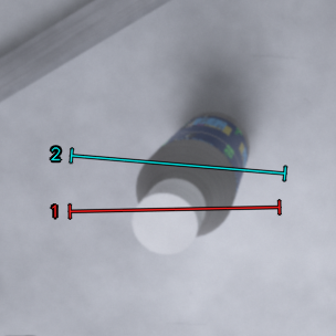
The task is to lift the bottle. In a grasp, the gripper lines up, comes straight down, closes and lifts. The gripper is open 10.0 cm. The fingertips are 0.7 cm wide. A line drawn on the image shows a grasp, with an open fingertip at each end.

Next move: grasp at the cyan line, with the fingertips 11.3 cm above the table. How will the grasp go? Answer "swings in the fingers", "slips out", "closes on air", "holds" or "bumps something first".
slips out
